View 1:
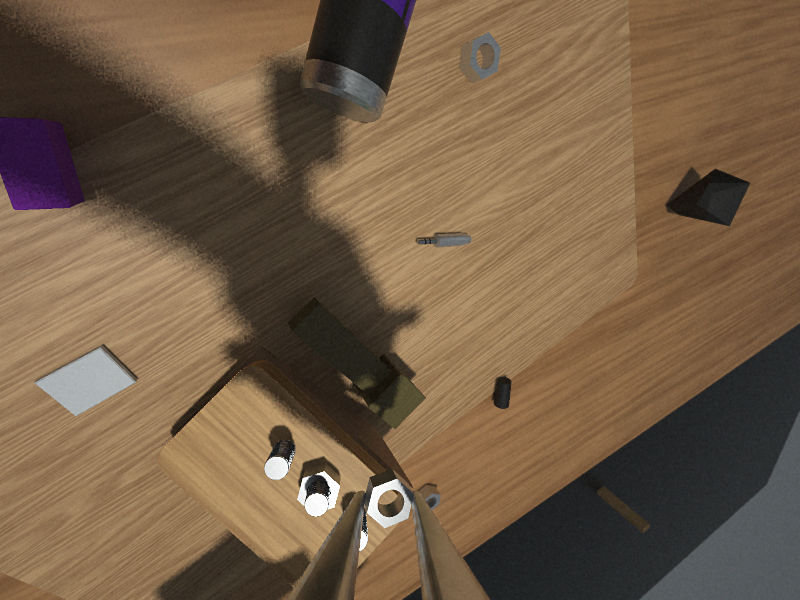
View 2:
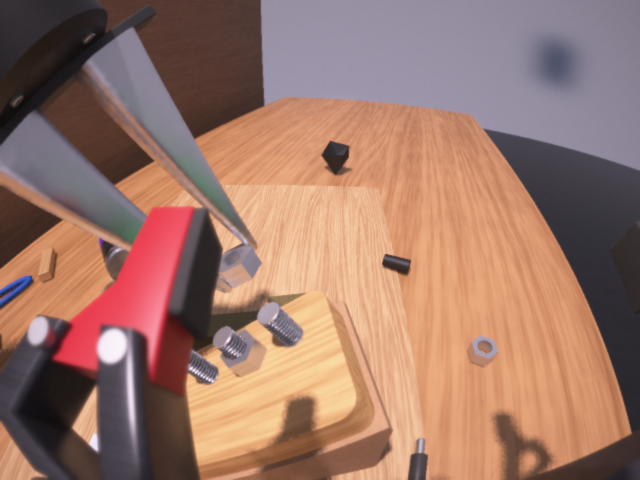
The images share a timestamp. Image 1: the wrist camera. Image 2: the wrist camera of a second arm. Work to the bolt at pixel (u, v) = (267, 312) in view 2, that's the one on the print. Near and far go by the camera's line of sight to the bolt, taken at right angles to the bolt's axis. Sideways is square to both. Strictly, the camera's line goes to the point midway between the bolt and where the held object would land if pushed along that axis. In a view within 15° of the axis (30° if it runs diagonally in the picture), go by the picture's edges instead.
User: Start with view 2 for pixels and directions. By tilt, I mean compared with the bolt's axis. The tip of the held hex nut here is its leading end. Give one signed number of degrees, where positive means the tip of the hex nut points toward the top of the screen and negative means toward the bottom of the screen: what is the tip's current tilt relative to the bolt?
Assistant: -6.6

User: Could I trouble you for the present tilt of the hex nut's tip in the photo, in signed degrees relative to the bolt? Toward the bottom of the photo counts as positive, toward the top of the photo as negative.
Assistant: +6.6°

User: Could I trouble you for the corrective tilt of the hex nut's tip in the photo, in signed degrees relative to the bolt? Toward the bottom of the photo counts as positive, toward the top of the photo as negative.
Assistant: -6.6°

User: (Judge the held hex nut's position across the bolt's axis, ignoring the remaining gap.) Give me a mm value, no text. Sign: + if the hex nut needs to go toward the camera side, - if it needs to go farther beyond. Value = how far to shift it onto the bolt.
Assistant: 29

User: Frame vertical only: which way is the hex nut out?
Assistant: Toward the top

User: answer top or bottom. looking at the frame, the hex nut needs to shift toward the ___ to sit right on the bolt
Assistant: bottom

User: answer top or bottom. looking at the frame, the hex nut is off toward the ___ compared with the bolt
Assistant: top
